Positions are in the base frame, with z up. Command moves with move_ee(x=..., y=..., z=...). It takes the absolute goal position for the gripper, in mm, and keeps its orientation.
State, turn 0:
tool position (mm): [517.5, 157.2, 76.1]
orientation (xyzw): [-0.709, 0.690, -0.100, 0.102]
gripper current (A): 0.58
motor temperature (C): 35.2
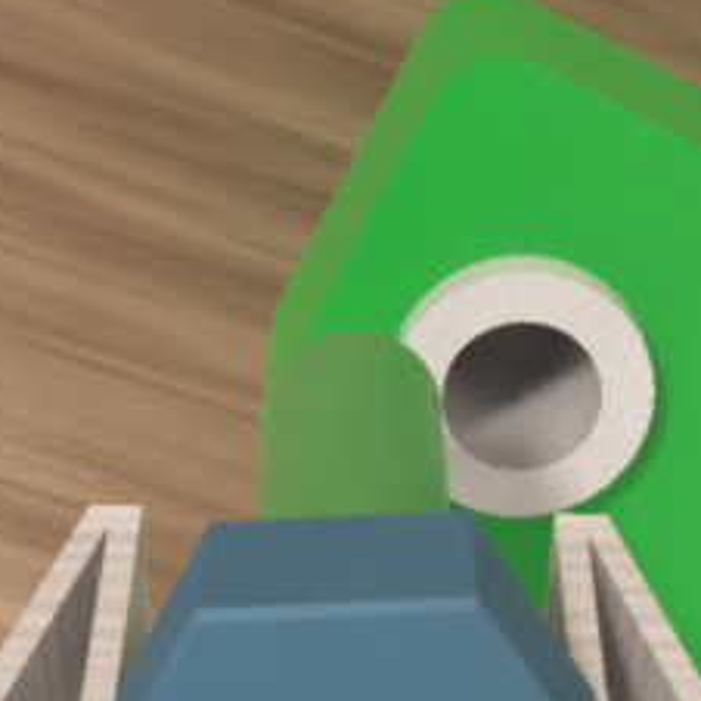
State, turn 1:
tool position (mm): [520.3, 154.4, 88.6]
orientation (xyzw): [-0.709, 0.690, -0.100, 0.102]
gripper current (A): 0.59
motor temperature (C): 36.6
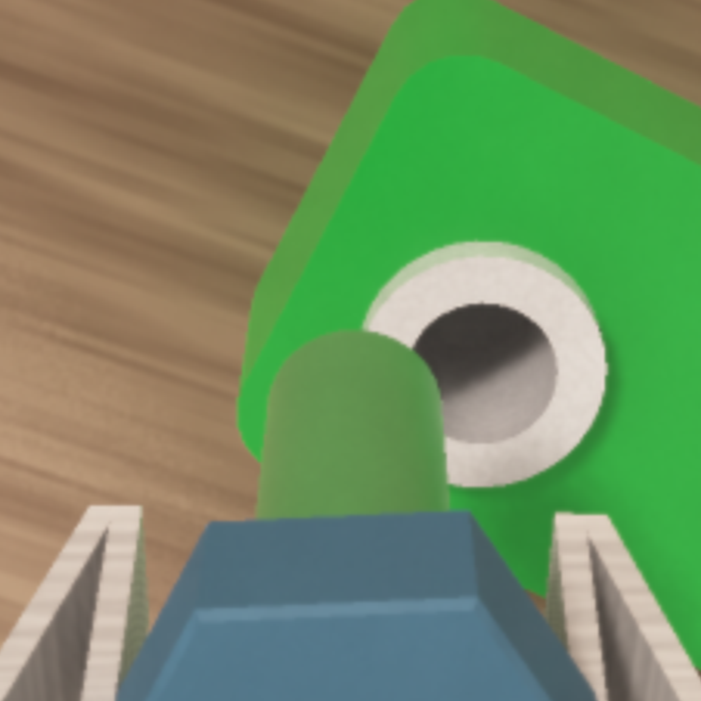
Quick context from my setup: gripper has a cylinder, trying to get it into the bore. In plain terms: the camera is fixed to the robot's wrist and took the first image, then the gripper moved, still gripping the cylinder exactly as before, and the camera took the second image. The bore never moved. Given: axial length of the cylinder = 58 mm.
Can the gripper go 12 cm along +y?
move_ee(x=520.3, y=274.4, z=88.6)
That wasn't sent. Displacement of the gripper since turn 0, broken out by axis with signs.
[2.8, -2.8, 12.5]
